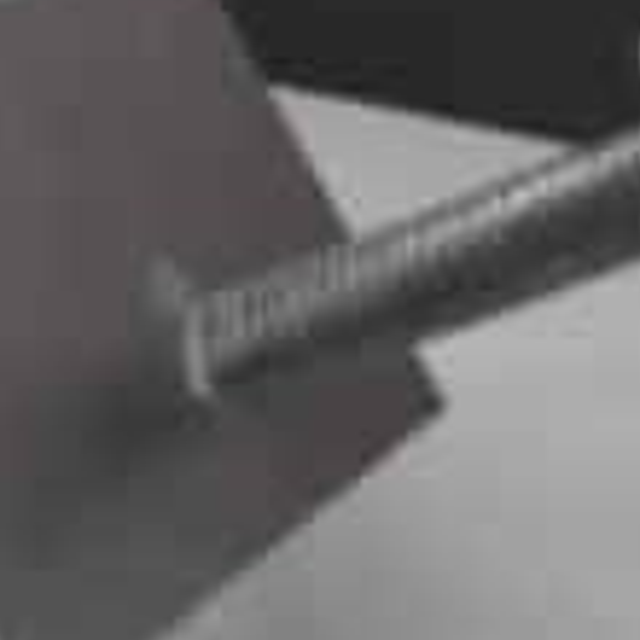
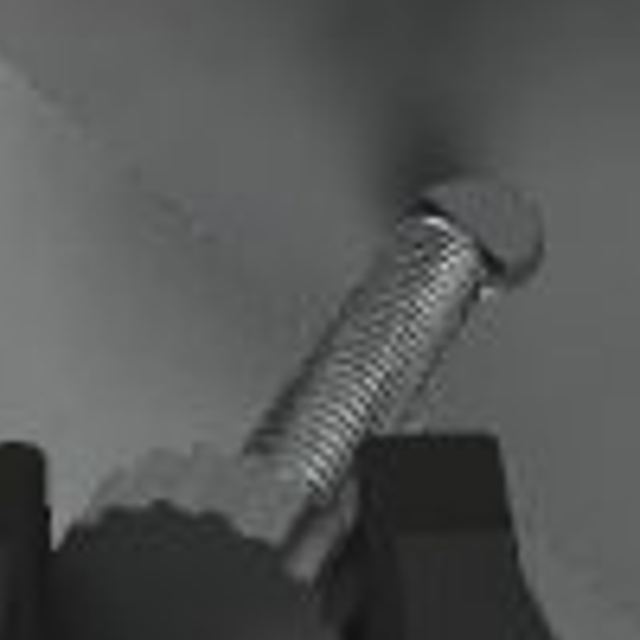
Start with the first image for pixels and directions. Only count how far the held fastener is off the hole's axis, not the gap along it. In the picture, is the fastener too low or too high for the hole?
It's too low in the picture.
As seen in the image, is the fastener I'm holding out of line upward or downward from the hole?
downward
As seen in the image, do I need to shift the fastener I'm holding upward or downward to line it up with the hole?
upward
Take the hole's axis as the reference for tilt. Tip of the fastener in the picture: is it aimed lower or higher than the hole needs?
higher
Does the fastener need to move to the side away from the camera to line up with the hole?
Yes
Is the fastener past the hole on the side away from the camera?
No
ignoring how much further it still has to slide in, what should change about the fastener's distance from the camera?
make it farther
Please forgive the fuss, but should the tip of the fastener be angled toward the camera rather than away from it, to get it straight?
Yes
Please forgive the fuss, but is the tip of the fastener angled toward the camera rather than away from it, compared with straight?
No
